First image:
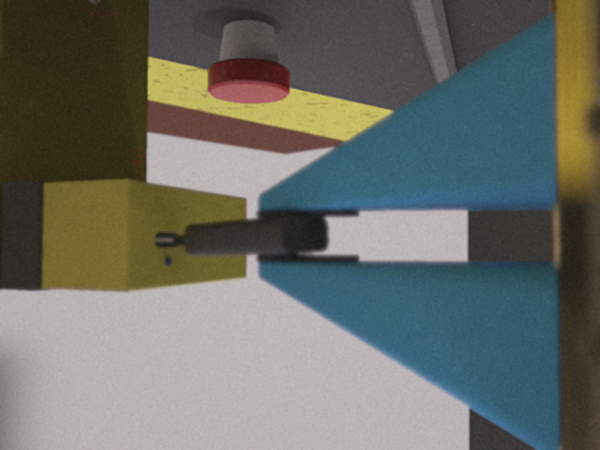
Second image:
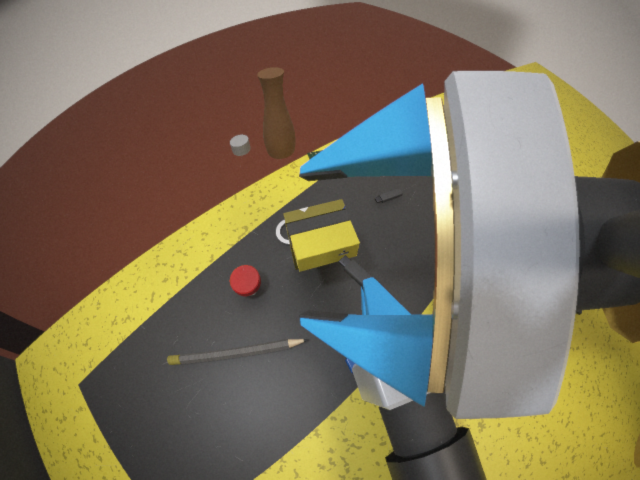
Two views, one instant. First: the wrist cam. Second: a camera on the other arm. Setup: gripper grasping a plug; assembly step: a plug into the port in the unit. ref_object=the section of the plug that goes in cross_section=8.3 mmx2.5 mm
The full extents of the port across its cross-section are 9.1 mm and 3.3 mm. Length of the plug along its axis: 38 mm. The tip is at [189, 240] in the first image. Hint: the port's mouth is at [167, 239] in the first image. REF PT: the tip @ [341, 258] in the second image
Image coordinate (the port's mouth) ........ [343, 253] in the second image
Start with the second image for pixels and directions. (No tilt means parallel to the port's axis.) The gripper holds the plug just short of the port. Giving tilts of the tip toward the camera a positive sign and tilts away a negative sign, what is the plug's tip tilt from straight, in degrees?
+8°
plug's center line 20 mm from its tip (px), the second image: [360, 275]
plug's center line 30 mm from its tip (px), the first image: [276, 236]

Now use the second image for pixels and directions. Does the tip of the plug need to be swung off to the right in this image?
Yes.

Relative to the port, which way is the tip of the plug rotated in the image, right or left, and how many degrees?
Left, 26 degrees
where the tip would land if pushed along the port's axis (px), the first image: [174, 240]
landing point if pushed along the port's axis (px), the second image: [340, 254]

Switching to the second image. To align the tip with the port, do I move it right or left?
right

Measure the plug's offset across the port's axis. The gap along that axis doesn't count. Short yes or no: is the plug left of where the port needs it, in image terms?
Yes
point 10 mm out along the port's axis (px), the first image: [208, 240]

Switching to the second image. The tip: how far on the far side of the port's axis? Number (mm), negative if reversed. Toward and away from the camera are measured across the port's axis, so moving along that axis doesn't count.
-0.7

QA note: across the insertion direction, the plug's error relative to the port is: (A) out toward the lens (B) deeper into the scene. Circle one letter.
A
